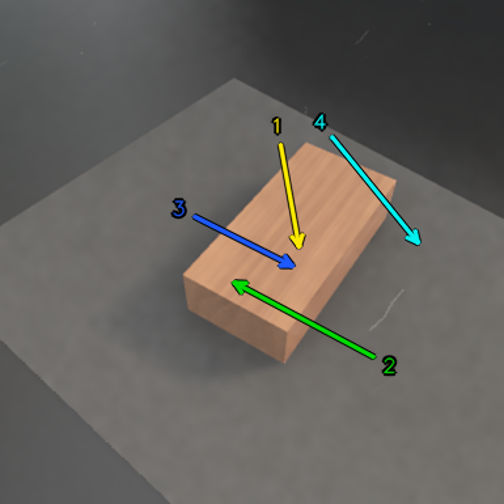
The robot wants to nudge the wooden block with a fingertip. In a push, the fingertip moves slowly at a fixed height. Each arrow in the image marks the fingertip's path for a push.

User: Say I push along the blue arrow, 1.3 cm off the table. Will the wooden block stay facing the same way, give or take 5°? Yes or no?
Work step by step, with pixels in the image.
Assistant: The push goes from (194, 216) to (292, 265).
In the image, it goes mostly right.
The center of mass is at (296, 242).
The push's line passes below the center of mass.
Pushing right, below the center of mass, turns it counterclockwise.
Answer: No
